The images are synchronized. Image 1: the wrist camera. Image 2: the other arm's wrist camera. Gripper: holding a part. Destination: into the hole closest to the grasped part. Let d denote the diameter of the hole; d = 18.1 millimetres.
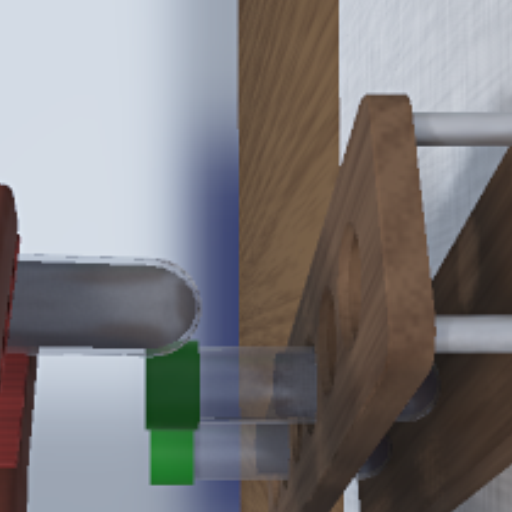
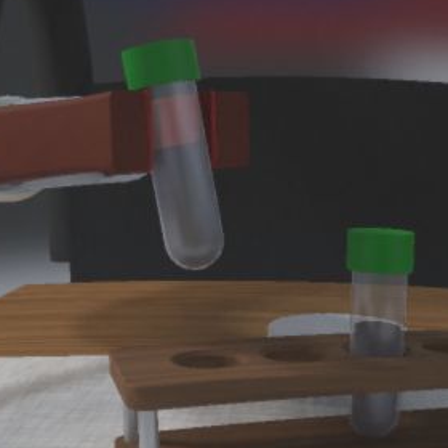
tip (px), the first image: (199, 308)
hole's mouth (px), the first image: (348, 286)
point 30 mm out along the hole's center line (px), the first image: (163, 286)
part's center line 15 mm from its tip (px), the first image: (105, 306)
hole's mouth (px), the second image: (208, 358)
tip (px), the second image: (199, 268)
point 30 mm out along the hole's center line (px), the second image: (206, 248)
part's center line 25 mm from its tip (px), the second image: (182, 177)
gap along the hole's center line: 24 mm
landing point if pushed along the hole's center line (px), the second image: (201, 355)
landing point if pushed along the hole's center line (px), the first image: (351, 308)
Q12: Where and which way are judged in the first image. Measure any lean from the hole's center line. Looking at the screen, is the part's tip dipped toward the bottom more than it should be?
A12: Yes
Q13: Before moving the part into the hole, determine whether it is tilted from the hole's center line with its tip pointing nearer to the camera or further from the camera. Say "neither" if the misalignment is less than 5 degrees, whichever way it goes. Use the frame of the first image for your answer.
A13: further
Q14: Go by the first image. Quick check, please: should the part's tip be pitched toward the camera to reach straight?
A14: Yes
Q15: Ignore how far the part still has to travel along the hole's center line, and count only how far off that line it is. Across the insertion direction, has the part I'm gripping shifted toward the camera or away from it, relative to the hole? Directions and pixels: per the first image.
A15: It has shifted toward the camera.
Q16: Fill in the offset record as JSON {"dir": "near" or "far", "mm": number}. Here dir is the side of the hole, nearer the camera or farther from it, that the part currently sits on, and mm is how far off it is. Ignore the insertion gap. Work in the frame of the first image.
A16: {"dir": "near", "mm": 3}
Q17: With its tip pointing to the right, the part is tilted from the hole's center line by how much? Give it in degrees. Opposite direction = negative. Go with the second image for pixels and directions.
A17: 9
